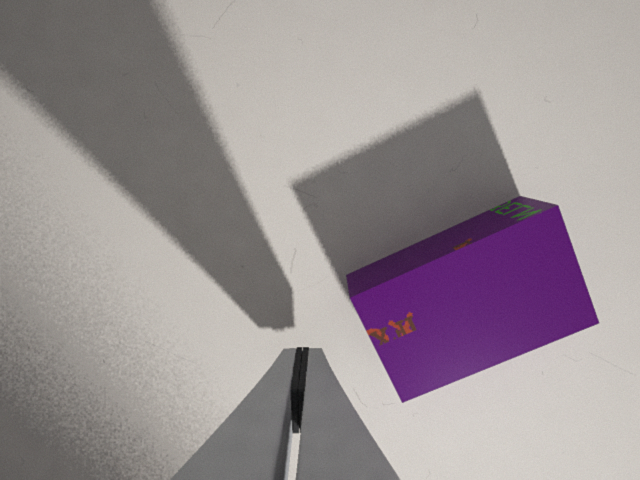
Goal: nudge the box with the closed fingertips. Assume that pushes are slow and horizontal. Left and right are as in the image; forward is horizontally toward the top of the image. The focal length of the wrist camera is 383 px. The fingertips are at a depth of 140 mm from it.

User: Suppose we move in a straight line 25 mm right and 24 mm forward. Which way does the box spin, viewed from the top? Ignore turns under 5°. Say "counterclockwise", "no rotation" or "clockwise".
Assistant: clockwise
